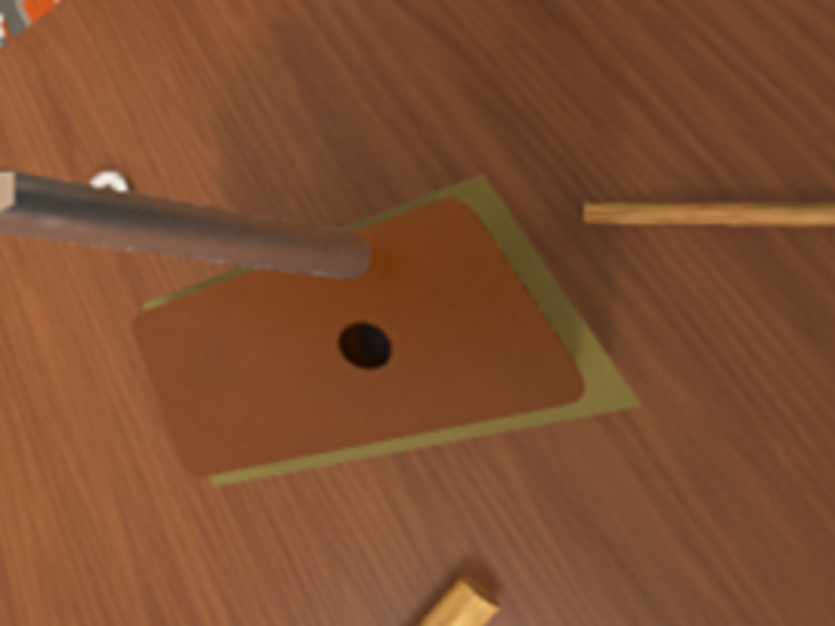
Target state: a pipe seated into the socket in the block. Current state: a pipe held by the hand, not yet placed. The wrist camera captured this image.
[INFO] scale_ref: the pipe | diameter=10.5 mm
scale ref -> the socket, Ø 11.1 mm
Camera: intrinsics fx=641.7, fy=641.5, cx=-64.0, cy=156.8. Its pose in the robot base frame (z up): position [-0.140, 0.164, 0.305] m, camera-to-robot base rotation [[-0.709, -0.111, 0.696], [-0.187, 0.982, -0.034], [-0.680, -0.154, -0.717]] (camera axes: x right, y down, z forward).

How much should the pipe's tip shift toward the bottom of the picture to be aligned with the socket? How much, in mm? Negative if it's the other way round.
21
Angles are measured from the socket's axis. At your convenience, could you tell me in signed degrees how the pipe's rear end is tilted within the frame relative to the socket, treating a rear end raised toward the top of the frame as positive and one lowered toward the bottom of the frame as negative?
+4°
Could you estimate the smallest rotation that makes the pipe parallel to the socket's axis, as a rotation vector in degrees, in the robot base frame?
[1, -21, 0]
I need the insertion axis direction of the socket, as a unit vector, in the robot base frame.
[0.00, 0.00, -1.00]
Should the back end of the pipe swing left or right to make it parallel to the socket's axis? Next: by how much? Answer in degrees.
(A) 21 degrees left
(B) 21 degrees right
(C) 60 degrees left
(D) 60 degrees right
B
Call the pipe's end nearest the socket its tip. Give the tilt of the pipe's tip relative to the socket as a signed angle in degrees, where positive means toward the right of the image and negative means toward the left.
+21°
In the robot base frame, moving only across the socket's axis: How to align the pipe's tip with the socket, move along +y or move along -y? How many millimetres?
+y, 21 mm
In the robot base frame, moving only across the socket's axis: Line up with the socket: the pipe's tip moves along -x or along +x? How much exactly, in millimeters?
-x, 3 mm
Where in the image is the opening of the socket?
[364, 345]
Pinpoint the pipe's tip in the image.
[346, 254]
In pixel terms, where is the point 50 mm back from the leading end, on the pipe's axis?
[178, 228]
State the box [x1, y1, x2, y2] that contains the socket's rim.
[337, 322, 392, 369]
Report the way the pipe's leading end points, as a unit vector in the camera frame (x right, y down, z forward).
[0.90, 0.16, 0.41]
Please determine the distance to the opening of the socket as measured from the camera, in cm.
19.1 cm
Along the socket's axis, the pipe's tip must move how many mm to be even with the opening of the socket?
Hard to tell from nearly end-on: about 8 to 29 mm. A side view would settle it.
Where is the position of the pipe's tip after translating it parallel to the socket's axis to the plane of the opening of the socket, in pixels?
[365, 258]
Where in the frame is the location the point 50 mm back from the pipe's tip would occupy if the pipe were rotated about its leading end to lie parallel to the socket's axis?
[279, 241]
